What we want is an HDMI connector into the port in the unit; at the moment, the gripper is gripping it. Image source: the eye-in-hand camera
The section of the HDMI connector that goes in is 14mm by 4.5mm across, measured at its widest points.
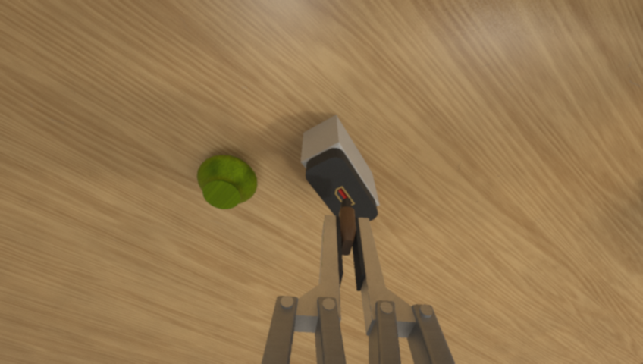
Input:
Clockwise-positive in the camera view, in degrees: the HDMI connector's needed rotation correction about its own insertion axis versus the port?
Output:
-37.3°
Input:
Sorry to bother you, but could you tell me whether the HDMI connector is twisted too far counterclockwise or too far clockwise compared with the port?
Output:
Clockwise
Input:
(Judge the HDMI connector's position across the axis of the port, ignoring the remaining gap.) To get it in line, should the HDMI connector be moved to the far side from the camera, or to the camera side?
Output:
To the far side from the camera, 6.6 mm.
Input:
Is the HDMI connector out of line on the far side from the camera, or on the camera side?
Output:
On the camera side, 6.6 mm.
